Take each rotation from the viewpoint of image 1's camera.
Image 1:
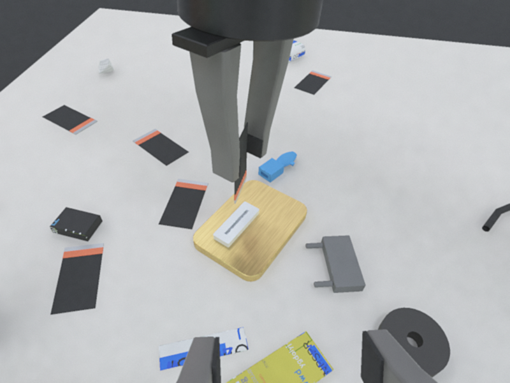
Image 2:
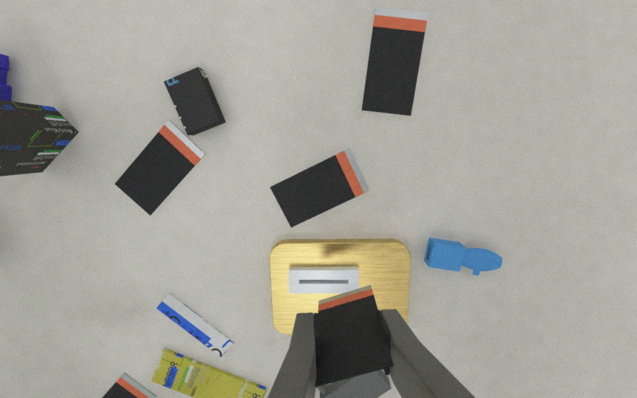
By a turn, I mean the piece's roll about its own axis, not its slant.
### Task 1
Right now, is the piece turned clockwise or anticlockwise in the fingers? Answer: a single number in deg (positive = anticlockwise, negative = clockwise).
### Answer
19
